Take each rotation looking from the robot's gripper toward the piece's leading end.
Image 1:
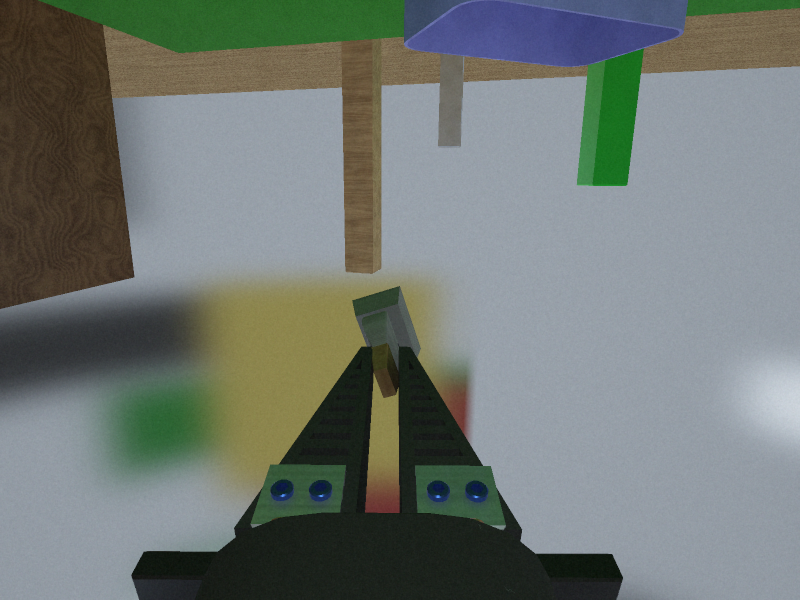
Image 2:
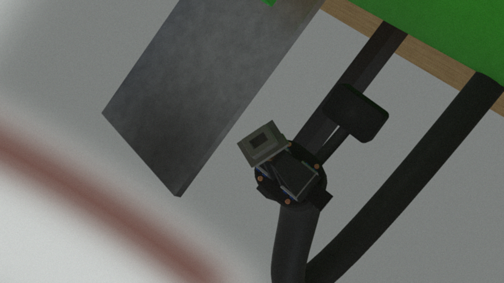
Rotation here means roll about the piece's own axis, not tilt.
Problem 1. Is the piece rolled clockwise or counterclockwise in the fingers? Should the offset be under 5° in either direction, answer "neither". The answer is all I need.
Counterclockwise

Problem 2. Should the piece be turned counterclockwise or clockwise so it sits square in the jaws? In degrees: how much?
Clockwise, 18°

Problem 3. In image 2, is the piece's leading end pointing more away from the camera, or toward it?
Toward
